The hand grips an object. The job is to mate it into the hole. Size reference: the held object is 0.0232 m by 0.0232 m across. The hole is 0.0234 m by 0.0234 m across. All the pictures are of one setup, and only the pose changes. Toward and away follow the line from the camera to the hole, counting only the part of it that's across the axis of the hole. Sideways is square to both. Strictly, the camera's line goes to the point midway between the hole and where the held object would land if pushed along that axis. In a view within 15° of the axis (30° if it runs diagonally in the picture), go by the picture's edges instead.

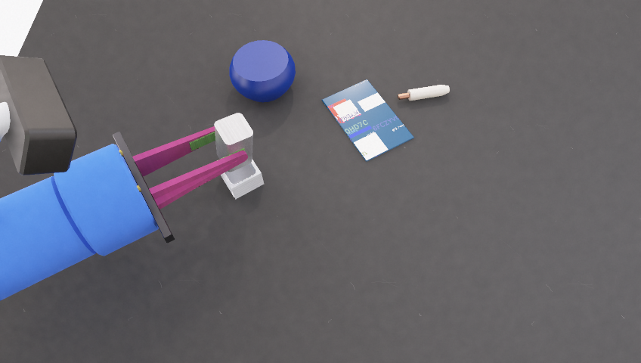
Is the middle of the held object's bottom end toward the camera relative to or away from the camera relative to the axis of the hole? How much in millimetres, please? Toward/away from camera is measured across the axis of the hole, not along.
Away, 2 mm
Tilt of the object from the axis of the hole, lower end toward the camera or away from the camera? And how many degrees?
Away, 5 degrees
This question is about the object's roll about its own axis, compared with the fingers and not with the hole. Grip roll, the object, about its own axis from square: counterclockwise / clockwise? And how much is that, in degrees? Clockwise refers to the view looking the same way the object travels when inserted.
0 degrees
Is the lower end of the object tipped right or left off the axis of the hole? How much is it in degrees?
Left, 8 degrees
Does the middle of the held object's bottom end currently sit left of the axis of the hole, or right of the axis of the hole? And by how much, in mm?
0 mm
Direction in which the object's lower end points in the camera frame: [-0.15, 0.45, 0.88]

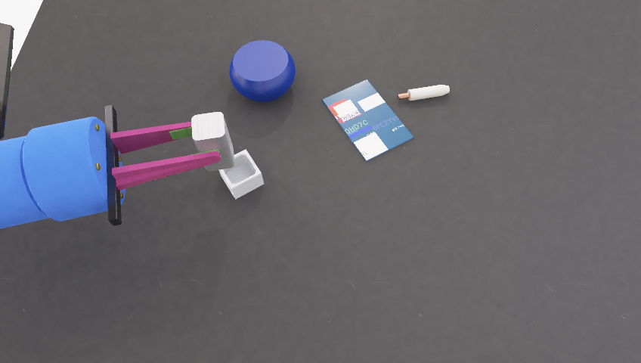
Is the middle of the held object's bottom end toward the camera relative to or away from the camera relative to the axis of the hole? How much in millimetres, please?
0 mm
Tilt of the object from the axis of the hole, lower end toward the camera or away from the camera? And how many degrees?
Toward, 1 degree
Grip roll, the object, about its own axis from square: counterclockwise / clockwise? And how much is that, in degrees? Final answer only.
Clockwise, 4 degrees
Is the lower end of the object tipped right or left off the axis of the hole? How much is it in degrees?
0 degrees
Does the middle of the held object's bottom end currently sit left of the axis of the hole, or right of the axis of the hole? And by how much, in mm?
Left, 12 mm
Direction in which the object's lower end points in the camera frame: [0.01, 0.50, 0.86]

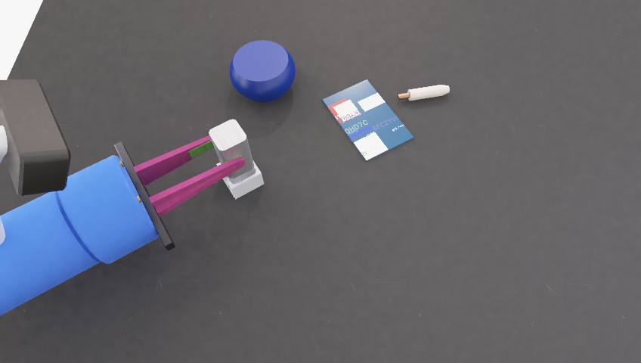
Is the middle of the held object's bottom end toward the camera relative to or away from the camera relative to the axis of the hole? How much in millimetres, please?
0 mm
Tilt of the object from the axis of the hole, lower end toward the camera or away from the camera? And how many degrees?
0 degrees
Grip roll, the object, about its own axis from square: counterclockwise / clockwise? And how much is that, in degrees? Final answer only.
0 degrees
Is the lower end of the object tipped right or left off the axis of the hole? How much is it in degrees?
0 degrees
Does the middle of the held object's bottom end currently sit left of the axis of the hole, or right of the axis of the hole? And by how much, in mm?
0 mm
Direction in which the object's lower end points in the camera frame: [0.02, 0.49, 0.87]

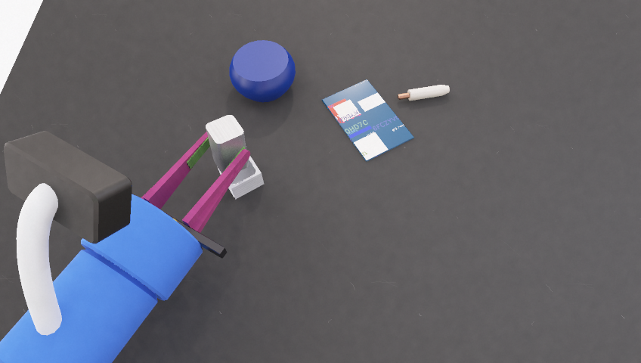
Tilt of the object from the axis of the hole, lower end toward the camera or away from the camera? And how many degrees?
Toward, 4 degrees
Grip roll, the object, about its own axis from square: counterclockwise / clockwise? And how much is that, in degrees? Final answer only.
Clockwise, 27 degrees
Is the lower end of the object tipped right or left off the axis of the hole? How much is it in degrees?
Left, 5 degrees
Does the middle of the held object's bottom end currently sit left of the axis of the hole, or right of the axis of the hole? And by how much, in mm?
Left, 4 mm
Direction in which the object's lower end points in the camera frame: [-0.04, 0.57, 0.82]

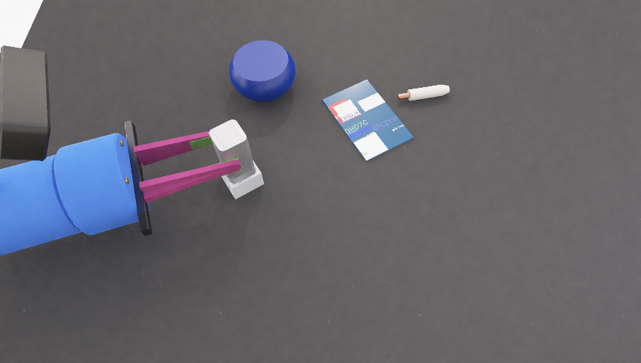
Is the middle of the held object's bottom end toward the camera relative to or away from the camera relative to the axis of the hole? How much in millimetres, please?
0 mm
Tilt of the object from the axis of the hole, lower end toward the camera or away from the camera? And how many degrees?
0 degrees
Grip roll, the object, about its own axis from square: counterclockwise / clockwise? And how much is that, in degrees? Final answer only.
Counterclockwise, 14 degrees
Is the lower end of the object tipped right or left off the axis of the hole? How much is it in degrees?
0 degrees
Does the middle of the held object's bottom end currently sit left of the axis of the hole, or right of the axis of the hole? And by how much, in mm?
0 mm
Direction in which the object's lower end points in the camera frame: [0.01, 0.49, 0.87]

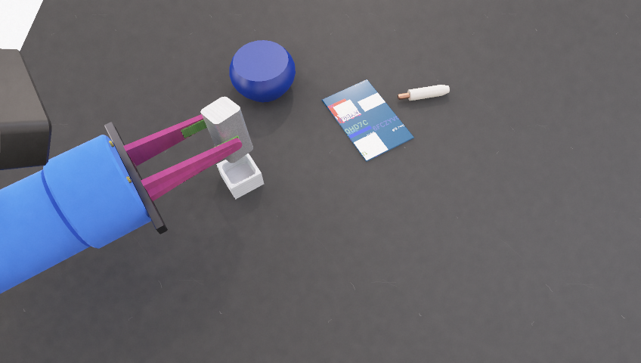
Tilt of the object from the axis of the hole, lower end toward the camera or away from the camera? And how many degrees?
Toward, 12 degrees
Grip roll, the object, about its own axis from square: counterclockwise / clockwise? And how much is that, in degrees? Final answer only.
Counterclockwise, 11 degrees
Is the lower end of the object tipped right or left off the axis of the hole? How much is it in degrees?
Right, 2 degrees
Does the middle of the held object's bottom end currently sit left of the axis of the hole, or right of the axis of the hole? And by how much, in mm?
Right, 2 mm
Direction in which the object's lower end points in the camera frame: [0.12, 0.63, 0.76]

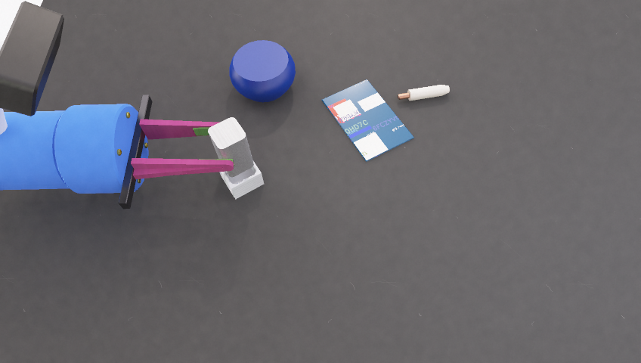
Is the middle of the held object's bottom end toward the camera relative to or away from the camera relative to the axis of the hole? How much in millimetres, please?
0 mm
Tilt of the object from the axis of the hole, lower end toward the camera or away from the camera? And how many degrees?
0 degrees
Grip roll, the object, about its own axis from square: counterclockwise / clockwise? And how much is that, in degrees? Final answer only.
Counterclockwise, 31 degrees
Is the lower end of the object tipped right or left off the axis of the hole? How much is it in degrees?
0 degrees
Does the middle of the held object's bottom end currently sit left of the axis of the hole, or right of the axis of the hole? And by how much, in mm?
0 mm
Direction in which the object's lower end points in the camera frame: [0.02, 0.49, 0.87]

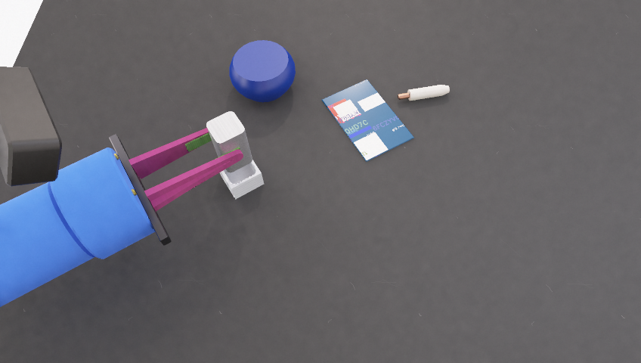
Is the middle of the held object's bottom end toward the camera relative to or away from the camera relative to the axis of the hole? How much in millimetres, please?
0 mm
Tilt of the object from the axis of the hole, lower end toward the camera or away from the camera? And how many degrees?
0 degrees
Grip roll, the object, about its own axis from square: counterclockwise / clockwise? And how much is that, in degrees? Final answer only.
0 degrees
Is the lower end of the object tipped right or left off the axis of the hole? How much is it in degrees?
0 degrees
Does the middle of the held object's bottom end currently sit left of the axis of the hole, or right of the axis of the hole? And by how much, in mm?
0 mm
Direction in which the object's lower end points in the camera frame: [0.01, 0.49, 0.87]
